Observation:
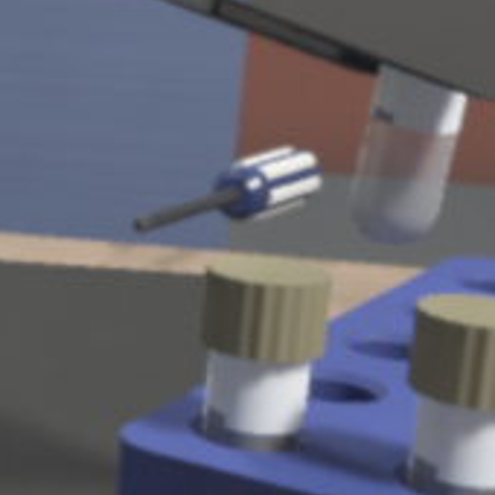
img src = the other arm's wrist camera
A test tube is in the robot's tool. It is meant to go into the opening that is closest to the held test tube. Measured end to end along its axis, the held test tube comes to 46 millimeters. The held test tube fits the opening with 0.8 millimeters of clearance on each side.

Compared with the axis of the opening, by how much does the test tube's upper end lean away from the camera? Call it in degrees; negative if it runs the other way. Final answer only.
-4

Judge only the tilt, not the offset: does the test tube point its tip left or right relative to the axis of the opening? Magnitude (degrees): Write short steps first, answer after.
Tip at (385, 241)
20 mm back along its center line: (410, 134)
If it were straight, that would be at (398, 131)
The difference has a component of 12.3 px right
At about 6.0 px/mm, that's 12.3 / 6.0 = 2.1 mm
Its upper end leans asin(2.1 / 20) = 6° that way, so its tip points left
So: Left, 6°

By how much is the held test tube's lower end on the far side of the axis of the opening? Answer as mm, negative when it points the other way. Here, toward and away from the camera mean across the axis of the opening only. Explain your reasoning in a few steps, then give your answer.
Tip at (385, 241), opening at (395, 346)
Gap along the axis ≈ 19.8 mm
Pushed straight in, it lands at (372, 348)
Its miss has a component of 4.9 px closer to the camera
Scale that way ≈ 1.43 px/mm
Offset = 4.9 / 1.43 = 3.4 mm
So: -3.4

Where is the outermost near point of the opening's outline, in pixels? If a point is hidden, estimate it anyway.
(394, 358)

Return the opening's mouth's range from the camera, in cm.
33.6 cm

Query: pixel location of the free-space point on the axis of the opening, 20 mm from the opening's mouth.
(408, 239)

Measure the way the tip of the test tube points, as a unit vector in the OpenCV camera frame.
[-0.12, 0.94, 0.33]

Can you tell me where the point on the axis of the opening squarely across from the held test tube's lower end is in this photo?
(408, 240)

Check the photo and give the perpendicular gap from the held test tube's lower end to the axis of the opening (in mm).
5.2 mm
